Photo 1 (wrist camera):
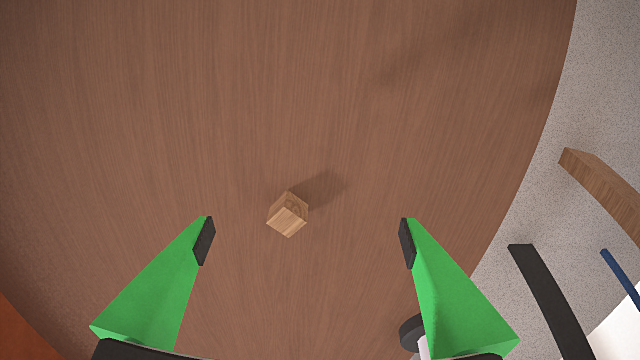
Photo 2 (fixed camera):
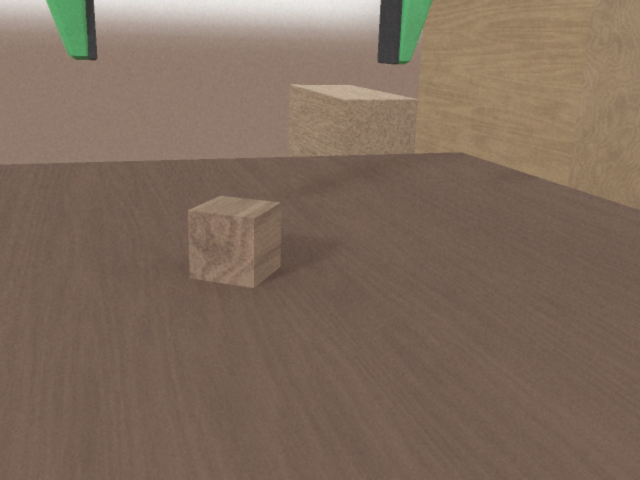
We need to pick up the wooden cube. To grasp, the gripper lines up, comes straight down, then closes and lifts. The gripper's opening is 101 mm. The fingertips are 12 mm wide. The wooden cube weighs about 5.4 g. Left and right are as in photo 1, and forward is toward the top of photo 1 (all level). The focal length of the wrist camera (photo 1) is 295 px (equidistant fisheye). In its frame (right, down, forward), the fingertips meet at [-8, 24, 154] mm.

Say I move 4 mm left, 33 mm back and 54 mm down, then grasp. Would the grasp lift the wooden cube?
Yes
